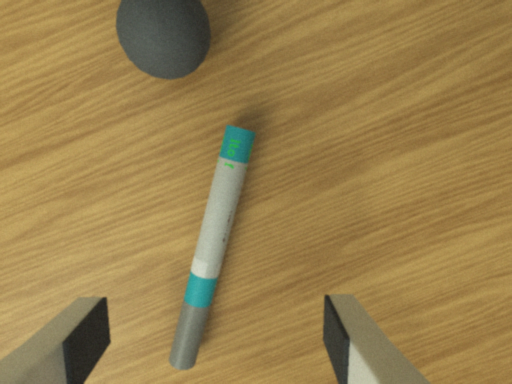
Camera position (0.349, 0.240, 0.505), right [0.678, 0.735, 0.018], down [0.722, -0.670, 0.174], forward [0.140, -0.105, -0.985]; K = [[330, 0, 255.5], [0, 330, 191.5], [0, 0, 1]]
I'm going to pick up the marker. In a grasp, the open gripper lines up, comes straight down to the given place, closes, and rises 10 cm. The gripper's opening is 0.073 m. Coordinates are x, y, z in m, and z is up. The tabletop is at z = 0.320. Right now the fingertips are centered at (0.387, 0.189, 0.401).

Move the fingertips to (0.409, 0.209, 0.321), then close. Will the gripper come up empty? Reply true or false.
true

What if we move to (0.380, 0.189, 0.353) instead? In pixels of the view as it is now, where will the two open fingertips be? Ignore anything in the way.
(141, 255) and (293, 254)

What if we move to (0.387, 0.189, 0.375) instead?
(135, 285) and (309, 283)
